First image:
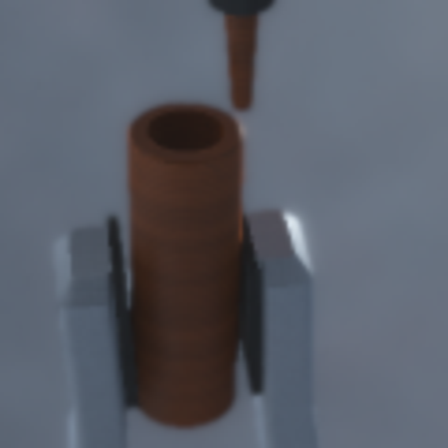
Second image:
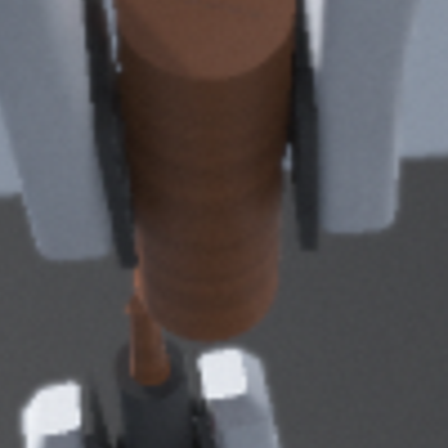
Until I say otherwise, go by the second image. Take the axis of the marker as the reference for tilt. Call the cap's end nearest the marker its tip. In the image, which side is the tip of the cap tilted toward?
Left
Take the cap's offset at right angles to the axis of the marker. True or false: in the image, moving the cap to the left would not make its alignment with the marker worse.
True
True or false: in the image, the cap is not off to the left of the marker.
True
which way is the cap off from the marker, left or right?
right
